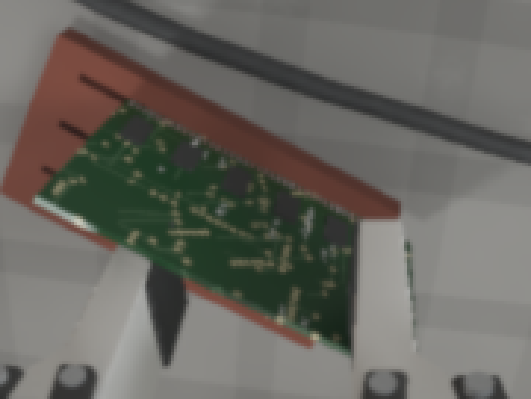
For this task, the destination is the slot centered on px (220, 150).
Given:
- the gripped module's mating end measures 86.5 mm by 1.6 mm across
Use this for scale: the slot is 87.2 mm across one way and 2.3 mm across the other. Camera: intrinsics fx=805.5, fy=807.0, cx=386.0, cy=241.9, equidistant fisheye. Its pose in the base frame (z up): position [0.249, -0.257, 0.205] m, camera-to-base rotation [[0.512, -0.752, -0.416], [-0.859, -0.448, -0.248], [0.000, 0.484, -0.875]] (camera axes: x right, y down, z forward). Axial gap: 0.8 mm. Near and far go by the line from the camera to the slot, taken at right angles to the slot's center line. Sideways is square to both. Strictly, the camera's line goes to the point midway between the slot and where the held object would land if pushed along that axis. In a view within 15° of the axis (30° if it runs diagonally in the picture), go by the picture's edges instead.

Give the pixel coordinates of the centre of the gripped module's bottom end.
(269, 173)

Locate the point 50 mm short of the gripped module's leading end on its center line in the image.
(239, 263)

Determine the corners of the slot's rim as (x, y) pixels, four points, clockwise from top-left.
(84, 74), (359, 218), (355, 225), (81, 82)

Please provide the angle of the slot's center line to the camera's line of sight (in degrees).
25°

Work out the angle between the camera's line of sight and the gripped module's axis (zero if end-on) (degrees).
24°

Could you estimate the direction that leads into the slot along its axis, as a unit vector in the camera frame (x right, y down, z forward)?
[0.00, -0.48, 0.87]

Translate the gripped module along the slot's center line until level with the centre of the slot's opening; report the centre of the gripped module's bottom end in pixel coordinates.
(269, 172)

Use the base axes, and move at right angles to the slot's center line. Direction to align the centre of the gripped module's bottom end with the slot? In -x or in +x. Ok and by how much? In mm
-x, 1 mm

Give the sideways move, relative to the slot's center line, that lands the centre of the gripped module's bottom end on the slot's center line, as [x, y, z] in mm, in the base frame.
[-1.0, 14.5, 0.0]

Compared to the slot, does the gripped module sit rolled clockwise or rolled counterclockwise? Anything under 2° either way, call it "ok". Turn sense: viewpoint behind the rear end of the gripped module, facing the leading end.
ok

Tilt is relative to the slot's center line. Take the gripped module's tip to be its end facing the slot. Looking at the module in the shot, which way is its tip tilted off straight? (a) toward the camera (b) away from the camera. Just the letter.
b

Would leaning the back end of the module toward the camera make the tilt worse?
Yes

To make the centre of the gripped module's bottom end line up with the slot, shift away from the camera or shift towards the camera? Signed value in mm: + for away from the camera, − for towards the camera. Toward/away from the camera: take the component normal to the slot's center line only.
-1

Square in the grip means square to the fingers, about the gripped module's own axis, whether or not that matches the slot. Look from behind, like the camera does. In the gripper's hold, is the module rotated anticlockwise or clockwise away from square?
It's rotated clockwise by 30 degrees.

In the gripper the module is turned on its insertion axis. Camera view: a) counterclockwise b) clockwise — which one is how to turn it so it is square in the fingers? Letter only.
a

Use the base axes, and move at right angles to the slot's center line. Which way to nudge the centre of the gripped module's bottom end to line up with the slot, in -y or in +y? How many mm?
+y, 14 mm

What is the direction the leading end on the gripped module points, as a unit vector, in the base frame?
[-0.03, -0.02, -1.00]

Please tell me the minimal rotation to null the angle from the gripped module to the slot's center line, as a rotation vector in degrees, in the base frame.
[1, -2, 0]
